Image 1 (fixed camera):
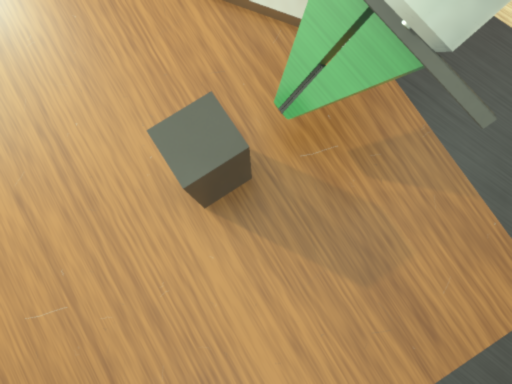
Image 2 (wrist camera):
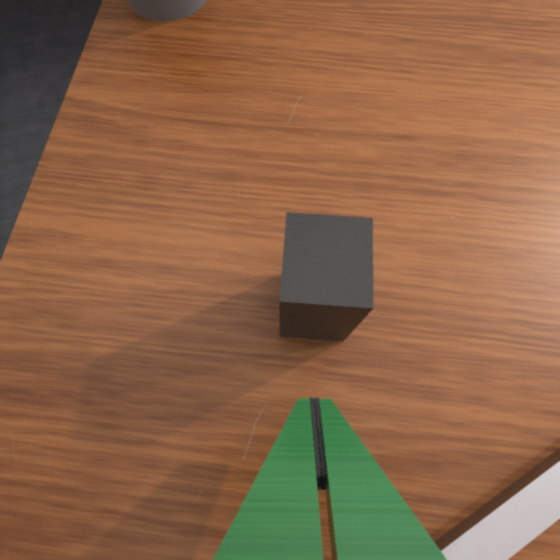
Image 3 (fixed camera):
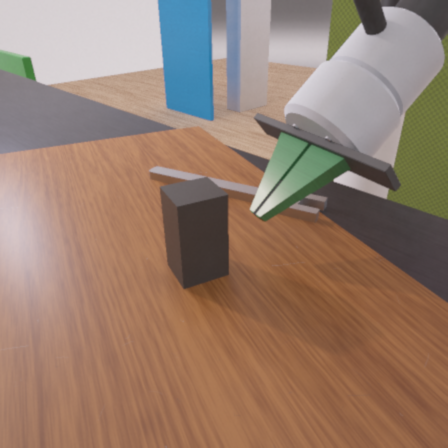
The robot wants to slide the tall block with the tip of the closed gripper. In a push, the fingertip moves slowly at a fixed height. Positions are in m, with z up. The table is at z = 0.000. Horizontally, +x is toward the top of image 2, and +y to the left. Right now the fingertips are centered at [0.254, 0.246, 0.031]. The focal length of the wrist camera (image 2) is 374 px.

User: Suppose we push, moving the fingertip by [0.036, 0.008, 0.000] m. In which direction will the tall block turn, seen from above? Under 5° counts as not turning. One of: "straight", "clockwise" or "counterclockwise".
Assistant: clockwise

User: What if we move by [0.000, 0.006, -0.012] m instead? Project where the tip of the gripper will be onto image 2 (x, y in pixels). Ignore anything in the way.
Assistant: [295, 404]

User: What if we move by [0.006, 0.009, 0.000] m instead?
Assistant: [290, 387]
